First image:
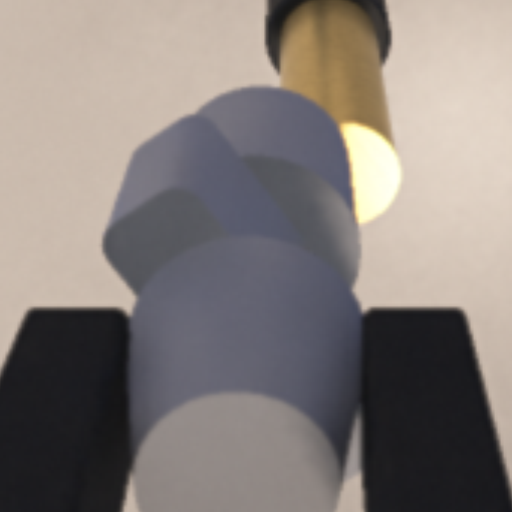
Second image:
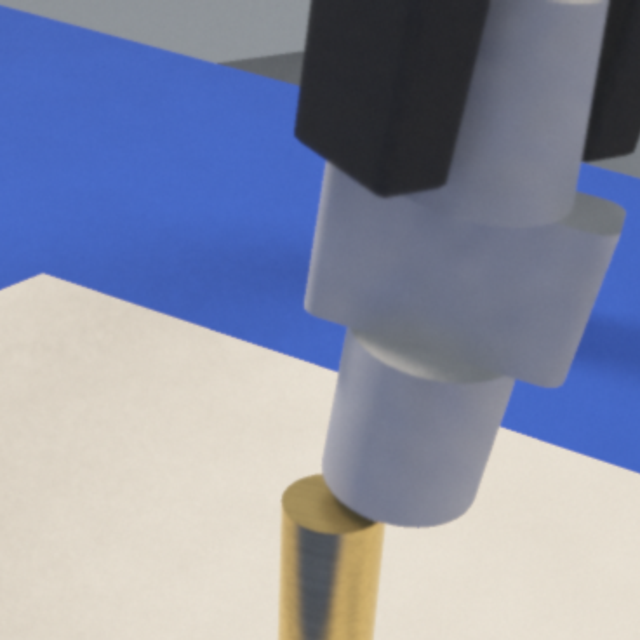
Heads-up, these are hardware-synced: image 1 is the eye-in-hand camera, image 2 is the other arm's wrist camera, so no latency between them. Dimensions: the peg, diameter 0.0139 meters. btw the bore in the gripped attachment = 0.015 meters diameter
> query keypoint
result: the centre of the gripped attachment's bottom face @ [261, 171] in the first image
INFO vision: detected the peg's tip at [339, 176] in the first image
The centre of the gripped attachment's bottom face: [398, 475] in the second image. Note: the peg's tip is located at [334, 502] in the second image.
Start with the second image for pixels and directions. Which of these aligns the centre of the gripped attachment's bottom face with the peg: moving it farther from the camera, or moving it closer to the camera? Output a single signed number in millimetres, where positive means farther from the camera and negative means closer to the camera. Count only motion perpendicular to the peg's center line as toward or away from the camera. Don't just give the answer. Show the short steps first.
The second image: leading end at [398, 475], peg at [334, 502]
The first image: leading end at [261, 171], peg at [339, 176]
Let g be the gap along the axis, d the offset away from the second image's camera, and s the offset to the right in the second image
s ≈ 8.1 mm
In the second image it looks 4.0 mm out along the axis: 0.82 g + 0.57 d - 0.02 s = 4.0
In the first image it looks -8.9 mm across the axis (right is positive): -0.72 d - 0.69 s = -8.9
Solving: g = 1.9 mm, d = 4.6 mm
Answer: -4.6
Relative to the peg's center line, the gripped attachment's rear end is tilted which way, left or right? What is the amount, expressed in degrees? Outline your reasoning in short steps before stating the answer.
Leading end at [398, 475]
50 mm back along its center line: [501, 84]
If it were straight, that would be at [444, 64]
The difference has a component of 56.3 px right
At about 10.09 px/mm, that's 56.3 / 10.09 = 5.6 mm
Its rear end leans asin(5.6 / 50) = 6° that way, so its leading end points left
Answer: 6 deg right
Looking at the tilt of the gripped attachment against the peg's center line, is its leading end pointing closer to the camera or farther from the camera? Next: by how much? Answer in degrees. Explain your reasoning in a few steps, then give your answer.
If it were straight, the gripped attachment would be seen about 57° from end-on
It's seen about 52° from end-on
Its rear end leans 57 - 52 = 5° closer to the camera, so its leading end points farther from the camera
Answer: 5 deg farther
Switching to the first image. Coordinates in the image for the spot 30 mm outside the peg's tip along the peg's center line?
[353, 336]
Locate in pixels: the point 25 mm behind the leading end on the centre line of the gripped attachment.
[254, 267]
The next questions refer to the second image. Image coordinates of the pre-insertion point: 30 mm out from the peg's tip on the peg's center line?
[348, 281]
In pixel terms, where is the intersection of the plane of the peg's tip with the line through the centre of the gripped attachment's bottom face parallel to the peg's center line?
[397, 488]
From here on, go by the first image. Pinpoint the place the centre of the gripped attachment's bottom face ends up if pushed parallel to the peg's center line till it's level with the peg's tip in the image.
[262, 162]
